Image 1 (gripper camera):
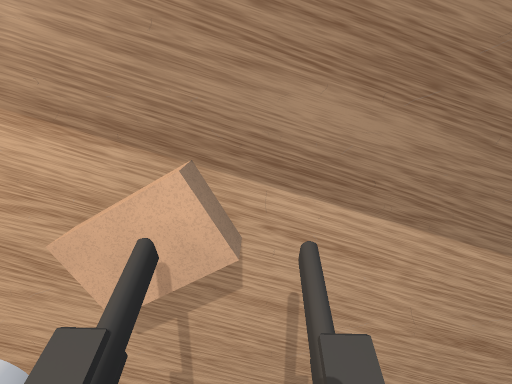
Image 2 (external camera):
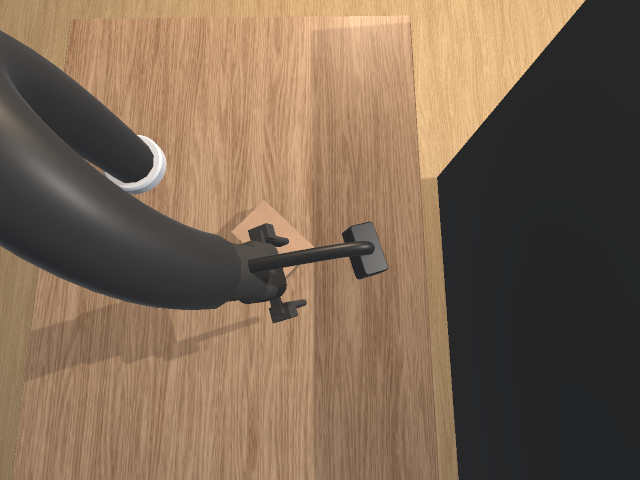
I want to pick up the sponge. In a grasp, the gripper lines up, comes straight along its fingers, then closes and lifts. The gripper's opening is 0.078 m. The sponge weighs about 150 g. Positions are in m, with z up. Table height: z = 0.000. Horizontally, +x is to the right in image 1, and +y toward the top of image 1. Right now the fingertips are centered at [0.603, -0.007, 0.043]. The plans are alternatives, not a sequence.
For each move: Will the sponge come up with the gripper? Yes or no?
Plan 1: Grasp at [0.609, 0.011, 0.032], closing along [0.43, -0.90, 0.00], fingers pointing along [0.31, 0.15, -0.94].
No
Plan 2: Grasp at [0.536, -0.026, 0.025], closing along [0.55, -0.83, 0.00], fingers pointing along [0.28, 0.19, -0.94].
Yes
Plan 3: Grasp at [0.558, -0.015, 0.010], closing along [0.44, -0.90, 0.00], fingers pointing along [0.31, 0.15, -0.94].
Yes
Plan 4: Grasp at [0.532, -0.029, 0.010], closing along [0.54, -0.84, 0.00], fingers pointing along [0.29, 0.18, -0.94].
Yes
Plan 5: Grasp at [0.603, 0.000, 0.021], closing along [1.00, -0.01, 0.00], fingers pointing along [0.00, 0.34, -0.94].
No
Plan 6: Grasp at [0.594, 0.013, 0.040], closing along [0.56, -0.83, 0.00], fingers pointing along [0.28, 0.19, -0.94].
No
